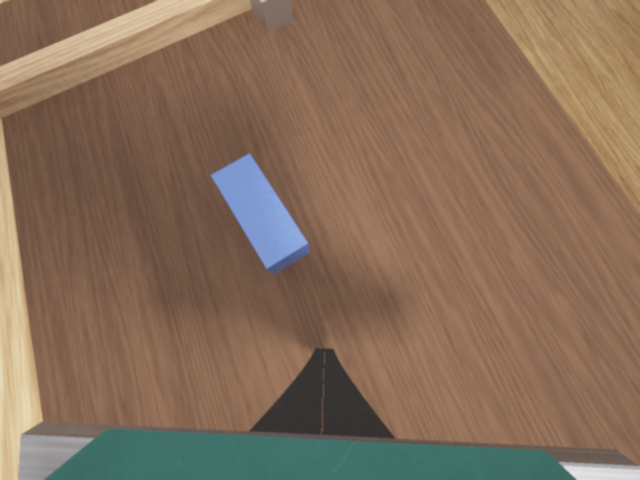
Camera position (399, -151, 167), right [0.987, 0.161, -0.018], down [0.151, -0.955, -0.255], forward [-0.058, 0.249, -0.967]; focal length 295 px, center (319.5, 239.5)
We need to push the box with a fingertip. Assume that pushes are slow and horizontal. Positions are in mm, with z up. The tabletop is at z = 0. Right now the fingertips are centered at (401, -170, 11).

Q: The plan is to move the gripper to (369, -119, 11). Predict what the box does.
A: It slides along with almost no turn.

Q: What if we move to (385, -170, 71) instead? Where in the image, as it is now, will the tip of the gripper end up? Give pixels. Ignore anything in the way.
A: (271, 371)

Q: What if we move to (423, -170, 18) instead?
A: (370, 365)

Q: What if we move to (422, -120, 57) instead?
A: (398, 244)

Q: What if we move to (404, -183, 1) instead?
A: (325, 382)

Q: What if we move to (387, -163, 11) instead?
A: (297, 336)
